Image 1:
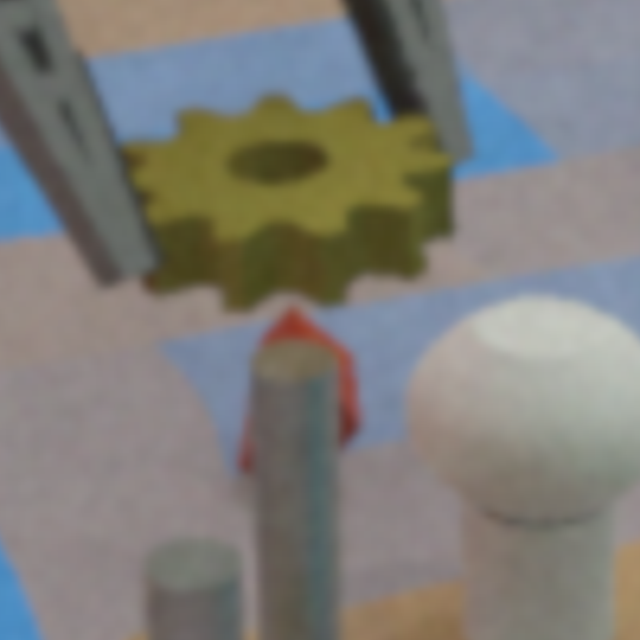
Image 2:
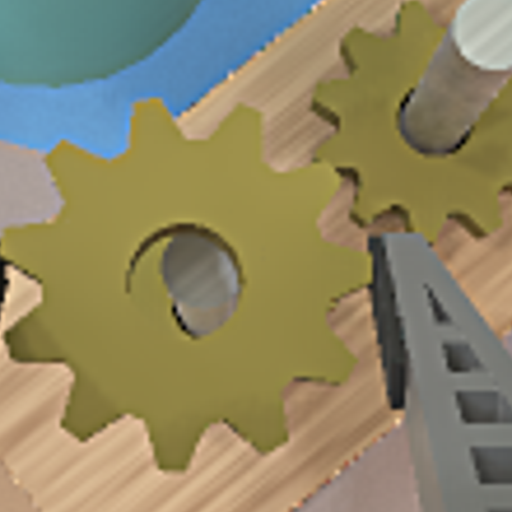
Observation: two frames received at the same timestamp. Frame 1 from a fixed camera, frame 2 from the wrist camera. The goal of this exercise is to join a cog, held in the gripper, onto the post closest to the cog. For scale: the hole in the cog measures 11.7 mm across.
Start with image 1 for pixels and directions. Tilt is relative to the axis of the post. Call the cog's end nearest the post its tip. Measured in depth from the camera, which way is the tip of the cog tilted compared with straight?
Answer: Away from the camera
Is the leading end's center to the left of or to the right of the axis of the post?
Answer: left
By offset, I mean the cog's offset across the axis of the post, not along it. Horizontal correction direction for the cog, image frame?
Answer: right
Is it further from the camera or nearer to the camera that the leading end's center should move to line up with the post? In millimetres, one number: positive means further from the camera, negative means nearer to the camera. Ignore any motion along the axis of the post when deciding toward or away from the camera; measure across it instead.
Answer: -4
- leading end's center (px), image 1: (282, 233)
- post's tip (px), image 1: (293, 360)
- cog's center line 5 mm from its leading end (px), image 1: (279, 192)
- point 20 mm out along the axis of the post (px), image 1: (289, 193)
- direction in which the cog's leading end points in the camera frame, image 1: [0.07, 0.92, 0.39]
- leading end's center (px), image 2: (184, 288)
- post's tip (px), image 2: (203, 266)
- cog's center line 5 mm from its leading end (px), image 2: (185, 284)
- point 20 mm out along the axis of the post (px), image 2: (199, 245)
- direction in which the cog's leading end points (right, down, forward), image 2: [-0.05, 0.13, 0.99]
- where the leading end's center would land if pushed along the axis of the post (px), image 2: (187, 299)
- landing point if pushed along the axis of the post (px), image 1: (284, 343)
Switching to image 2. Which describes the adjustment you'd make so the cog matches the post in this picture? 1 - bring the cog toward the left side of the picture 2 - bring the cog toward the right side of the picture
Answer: 2
